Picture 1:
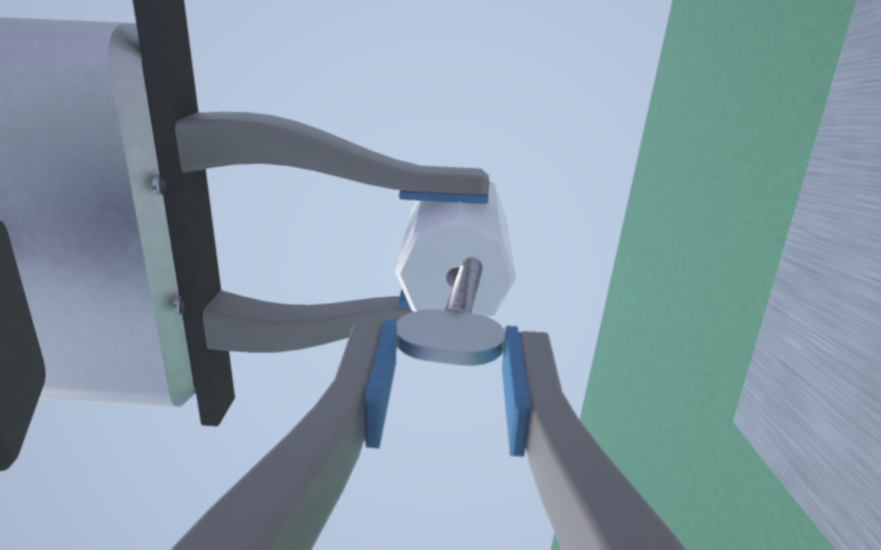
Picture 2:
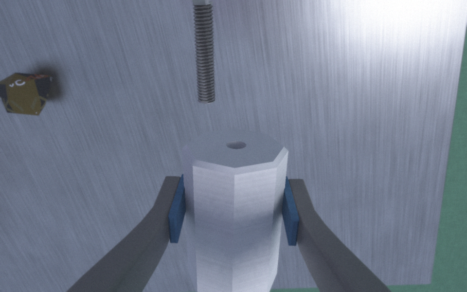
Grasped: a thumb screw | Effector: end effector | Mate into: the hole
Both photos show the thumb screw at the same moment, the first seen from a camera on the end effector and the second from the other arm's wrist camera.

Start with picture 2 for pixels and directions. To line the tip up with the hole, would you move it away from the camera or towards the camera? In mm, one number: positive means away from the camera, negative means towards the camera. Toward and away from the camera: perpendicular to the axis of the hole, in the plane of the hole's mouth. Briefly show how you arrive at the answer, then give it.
Picture 2: tip at (206, 100), hole at (236, 144)
Picture 1: tip at (472, 266), hole at (457, 278)
Let g be the gap along the axis, d the offset away from picture 2's camera, and s the offset to the right in picture 2
s ≈ -8.3 mm
In picture 2 it looks 12.0 mm out along the axis: 0.92 g + 0.39 d + 0.02 s = 12.0
In picture 1 it looks 3.2 mm across the axis (right is positive): 1.0 d + 0.03 s = 3.2
Solving: g = 11.8 mm, d = 3.4 mm
Answer: -3.4
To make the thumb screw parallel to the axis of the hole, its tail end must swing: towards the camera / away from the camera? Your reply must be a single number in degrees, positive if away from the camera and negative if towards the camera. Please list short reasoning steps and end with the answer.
If it were straight, the thumb screw would be seen about 74° from end-on
It's seen about 67° from end-on
Its tail end leans 74 - 67 = 7° towards the camera, so its tip points away from the camera
Answer: 7
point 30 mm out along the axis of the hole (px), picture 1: (455, 341)
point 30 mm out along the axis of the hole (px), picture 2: (238, 32)
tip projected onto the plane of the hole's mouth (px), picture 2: (207, 140)
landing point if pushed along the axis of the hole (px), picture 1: (472, 246)
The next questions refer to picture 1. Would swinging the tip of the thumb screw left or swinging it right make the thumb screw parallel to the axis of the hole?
left
